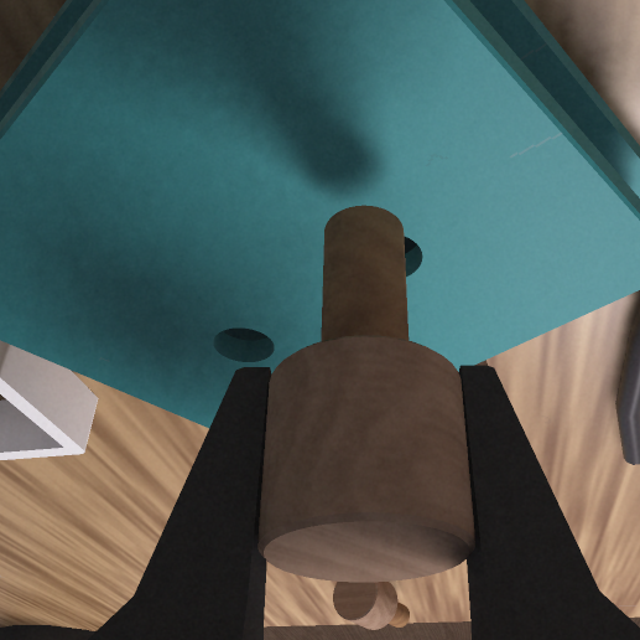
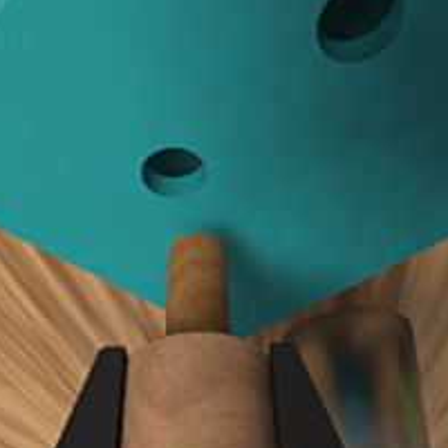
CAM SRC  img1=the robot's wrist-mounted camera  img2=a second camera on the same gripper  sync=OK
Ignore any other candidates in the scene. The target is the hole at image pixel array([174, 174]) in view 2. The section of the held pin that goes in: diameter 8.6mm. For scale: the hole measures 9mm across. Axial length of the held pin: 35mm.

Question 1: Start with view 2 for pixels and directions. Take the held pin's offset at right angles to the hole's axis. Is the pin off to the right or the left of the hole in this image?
The right
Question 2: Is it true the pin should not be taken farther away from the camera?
Yes
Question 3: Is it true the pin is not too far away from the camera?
No
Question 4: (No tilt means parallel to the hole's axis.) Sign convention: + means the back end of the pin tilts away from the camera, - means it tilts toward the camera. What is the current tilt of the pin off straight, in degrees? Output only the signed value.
-2
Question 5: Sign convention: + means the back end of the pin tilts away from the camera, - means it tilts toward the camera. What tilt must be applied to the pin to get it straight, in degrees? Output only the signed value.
+2
